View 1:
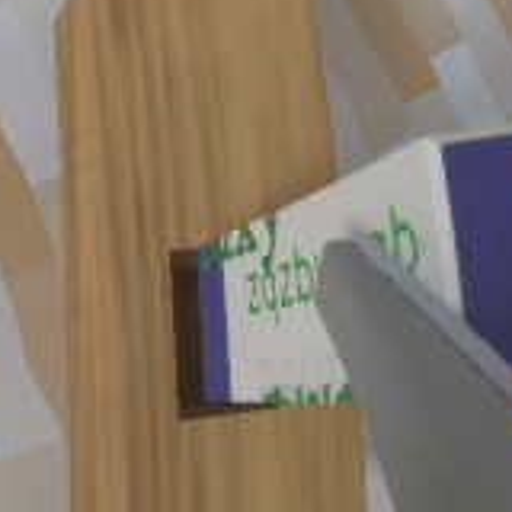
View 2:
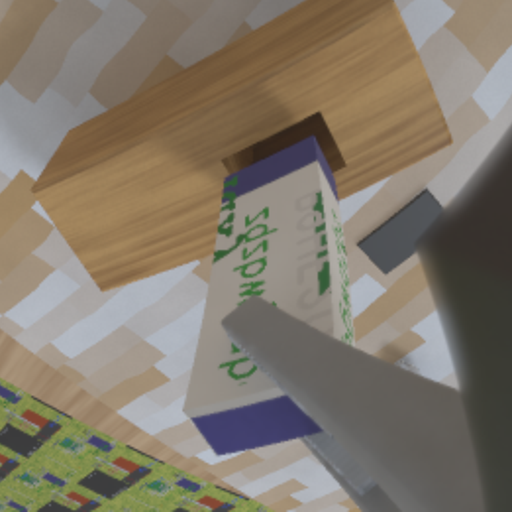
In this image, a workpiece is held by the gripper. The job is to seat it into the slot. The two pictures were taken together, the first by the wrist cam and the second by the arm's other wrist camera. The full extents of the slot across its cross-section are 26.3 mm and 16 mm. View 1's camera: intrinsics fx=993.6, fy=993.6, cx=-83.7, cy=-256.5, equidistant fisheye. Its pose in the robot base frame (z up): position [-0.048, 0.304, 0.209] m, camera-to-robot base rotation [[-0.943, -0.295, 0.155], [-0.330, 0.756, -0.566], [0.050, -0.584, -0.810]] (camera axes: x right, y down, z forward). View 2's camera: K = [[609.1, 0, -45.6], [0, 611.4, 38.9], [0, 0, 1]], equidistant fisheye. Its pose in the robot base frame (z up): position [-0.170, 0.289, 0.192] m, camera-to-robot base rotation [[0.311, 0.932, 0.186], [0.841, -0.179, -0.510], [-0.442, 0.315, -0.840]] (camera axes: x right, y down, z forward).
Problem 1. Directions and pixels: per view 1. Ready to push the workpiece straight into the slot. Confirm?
Yes. It's lined up and straight, so push it straight in.
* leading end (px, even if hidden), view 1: (240, 320)
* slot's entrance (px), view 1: (225, 330)
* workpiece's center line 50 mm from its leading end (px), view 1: (409, 280)
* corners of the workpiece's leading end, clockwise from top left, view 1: (200, 254), (267, 248), (278, 384), (209, 393)
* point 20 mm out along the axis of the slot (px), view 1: (277, 321)
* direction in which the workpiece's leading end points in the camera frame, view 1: [-0.04, 0.58, 0.81]
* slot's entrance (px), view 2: (284, 163)
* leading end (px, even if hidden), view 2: (279, 176)
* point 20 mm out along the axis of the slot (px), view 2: (286, 211)
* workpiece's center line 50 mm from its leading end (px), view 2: (277, 336)
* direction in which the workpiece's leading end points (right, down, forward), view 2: [0.44, -0.32, 0.84]
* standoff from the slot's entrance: 5 mm
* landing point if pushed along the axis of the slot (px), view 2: (279, 164)
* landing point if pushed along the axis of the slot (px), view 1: (227, 322)
